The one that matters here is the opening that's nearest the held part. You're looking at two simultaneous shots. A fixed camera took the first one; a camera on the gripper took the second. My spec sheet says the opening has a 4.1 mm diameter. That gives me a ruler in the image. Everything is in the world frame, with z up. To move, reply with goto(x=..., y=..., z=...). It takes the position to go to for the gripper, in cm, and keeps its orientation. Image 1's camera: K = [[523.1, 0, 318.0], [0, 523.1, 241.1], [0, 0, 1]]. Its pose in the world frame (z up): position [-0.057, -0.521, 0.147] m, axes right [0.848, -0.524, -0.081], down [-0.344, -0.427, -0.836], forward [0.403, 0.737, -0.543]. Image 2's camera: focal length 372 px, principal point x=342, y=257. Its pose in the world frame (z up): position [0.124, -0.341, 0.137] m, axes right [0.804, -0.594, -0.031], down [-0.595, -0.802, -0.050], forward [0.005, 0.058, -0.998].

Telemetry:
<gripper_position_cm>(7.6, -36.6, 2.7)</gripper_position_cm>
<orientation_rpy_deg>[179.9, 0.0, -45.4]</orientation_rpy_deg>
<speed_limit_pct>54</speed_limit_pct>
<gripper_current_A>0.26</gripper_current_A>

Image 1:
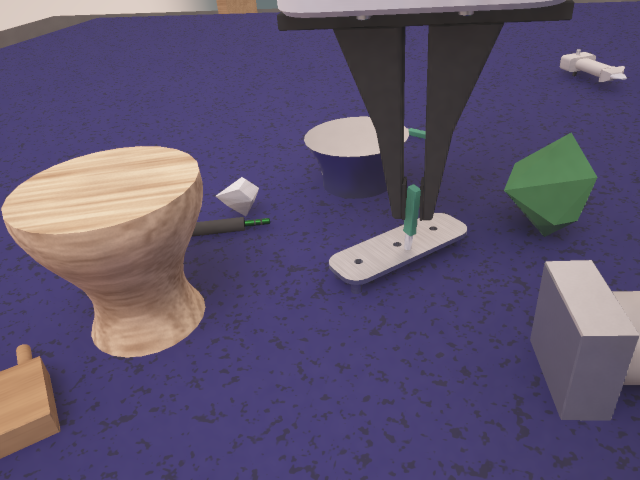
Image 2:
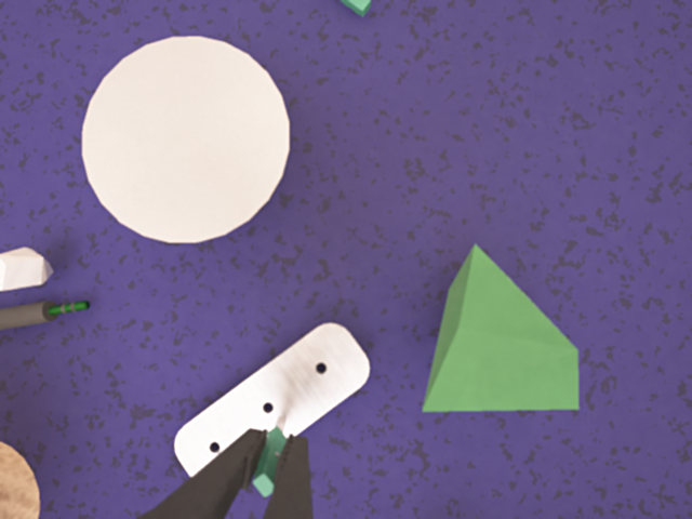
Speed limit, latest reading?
54%
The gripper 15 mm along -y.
goto(x=7.6, y=-38.1, z=2.7)
